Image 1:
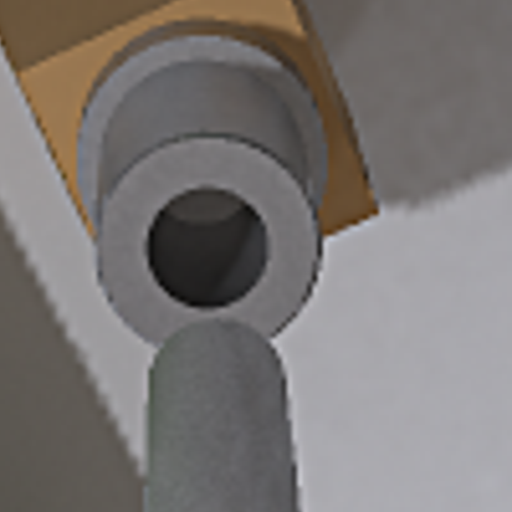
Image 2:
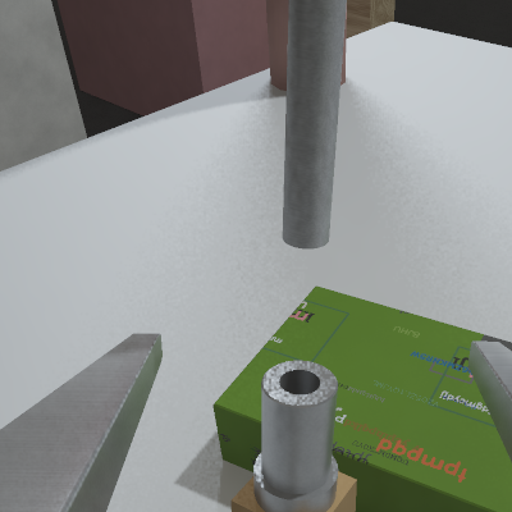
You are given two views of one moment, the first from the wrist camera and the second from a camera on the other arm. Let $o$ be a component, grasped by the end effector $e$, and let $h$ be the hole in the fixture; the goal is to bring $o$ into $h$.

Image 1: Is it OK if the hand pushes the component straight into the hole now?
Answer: Yes. It's lined up and straight, so slide it straight in.
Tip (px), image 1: (217, 386)
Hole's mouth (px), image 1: (207, 248)
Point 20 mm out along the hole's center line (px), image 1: (212, 318)
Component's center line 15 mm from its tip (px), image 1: (219, 455)
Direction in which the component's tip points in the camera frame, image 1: [-0.01, -0.46, 0.89]
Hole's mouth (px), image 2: (299, 382)
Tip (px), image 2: (305, 238)
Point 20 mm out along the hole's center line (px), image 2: (302, 309)
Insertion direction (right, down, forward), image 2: [-0.04, 0.80, 0.60]
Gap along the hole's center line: 36.9 mm
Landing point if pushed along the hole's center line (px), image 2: (299, 381)
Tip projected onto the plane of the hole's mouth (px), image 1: (207, 249)
